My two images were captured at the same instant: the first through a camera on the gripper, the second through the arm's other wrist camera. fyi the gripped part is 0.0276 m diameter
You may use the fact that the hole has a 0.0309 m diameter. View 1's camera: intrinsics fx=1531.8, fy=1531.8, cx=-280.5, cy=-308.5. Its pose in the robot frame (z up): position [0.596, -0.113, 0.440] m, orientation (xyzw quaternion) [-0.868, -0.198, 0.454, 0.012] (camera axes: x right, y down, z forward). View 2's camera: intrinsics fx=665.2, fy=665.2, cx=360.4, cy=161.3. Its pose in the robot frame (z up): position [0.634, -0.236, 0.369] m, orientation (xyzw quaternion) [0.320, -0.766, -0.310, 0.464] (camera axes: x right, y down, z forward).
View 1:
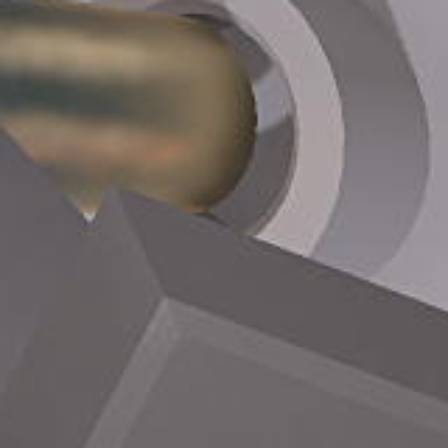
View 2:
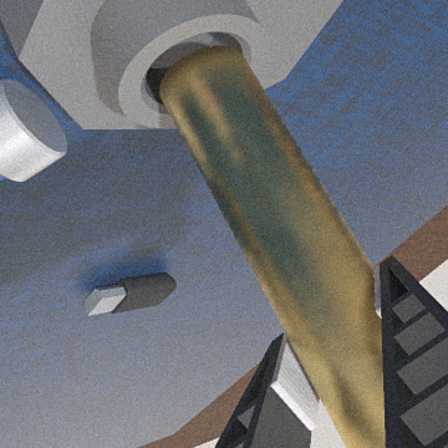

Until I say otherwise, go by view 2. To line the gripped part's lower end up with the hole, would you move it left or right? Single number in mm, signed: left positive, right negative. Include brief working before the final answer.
Tip at (203, 78), hole at (198, 75)
Gap along the axis ≈ 0.3 mm
Pushed straight in, it lands at (203, 78)
Its miss has a component of 3.2 px right
Scale that way ≈ 3.39 px/mm
Offset = 3.2 / 3.39 = 0.9 mm
=> 0.9

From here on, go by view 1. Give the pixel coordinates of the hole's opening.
(186, 124)

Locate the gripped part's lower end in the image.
(170, 113)

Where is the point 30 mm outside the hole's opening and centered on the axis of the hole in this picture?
(45, 115)

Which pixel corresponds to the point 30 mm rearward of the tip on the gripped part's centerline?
(31, 103)

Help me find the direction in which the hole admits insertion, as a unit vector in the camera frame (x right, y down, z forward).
[0.78, 0.20, 0.59]

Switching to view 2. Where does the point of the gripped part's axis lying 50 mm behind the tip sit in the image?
(280, 212)

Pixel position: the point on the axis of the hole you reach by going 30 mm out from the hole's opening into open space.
(243, 152)

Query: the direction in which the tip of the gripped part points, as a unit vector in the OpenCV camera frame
[-0.50, -0.77, 0.38]

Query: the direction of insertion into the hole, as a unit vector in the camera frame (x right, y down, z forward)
[-0.51, -0.77, 0.38]

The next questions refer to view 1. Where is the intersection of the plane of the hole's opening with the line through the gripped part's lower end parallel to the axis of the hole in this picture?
(171, 113)
